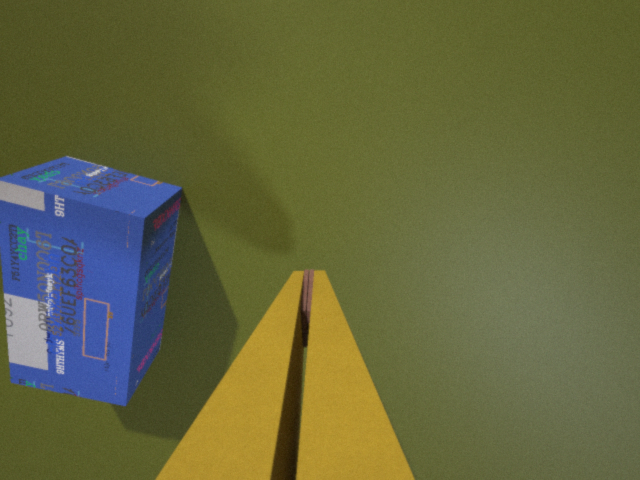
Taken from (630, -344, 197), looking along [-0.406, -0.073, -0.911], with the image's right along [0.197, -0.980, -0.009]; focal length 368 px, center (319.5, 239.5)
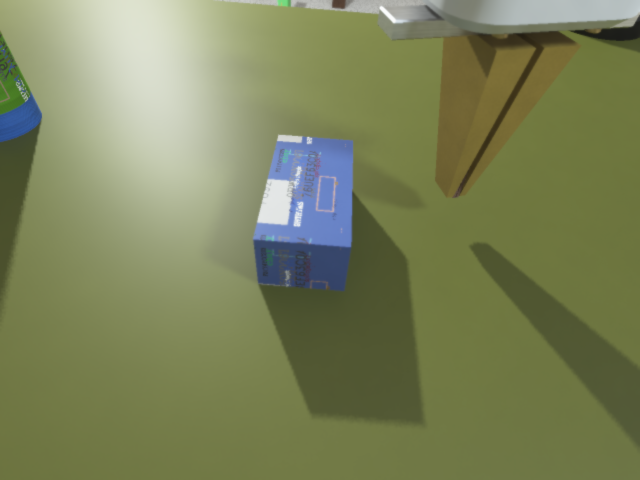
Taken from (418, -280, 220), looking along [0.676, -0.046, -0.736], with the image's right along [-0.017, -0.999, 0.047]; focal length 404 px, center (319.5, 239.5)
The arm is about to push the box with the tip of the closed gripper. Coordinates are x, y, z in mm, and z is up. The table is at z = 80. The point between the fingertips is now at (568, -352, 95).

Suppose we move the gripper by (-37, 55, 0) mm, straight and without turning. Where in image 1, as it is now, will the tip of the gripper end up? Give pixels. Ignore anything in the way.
(138, 347)

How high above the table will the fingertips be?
15 mm

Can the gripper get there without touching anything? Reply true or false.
false
